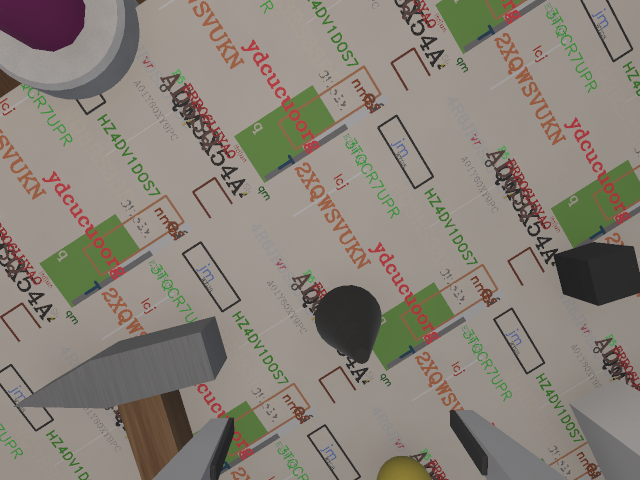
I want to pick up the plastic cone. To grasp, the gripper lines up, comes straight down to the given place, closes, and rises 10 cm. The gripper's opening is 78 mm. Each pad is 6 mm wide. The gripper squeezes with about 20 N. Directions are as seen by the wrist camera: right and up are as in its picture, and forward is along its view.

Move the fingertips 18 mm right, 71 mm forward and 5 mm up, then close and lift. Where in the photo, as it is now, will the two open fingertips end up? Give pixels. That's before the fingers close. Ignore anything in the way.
(297, 346) and (433, 343)

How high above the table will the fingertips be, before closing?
48 mm

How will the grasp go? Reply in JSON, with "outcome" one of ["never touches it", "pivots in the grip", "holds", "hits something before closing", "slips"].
{"outcome": "holds"}

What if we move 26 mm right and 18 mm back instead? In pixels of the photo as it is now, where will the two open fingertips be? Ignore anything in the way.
(304, 456) and (554, 447)

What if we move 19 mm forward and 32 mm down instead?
(245, 477) and (432, 470)

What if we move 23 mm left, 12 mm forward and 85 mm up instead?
(183, 192) and (379, 189)

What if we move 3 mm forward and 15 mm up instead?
(236, 378) and (446, 372)

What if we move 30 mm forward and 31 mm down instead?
(251, 456) and (424, 450)

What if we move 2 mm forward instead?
(235, 422) and (447, 415)
